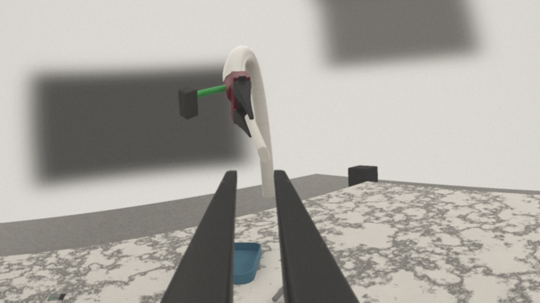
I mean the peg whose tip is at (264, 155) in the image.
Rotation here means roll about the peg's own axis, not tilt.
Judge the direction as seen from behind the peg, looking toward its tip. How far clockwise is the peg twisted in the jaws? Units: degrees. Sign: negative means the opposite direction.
+18
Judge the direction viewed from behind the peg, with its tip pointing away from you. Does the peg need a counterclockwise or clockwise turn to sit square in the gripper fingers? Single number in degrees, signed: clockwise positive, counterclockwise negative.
-18
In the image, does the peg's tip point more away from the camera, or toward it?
toward
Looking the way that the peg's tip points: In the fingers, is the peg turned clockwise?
yes
